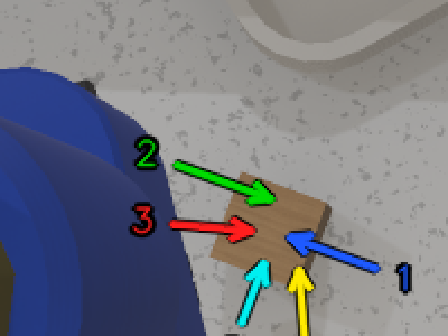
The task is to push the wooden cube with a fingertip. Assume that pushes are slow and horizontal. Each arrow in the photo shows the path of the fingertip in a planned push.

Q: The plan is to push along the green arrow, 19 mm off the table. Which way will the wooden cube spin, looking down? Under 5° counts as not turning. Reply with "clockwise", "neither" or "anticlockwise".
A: clockwise
